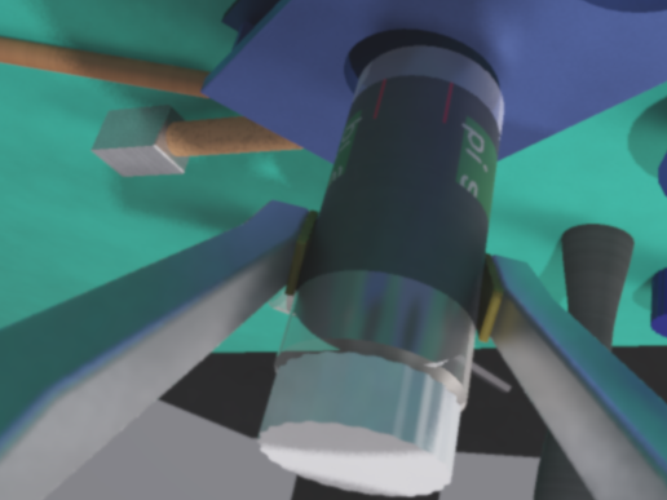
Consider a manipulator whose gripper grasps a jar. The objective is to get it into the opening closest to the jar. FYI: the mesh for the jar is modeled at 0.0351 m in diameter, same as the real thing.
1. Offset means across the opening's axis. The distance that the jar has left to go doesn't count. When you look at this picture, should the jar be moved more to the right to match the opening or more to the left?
left

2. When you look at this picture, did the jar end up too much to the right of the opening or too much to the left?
right

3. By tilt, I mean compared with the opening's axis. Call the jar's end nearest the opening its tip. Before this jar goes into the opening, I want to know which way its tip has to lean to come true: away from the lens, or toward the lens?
Toward the lens

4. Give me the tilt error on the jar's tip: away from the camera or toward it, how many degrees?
Away from the camera, 8.9°

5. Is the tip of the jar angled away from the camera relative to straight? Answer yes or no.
yes
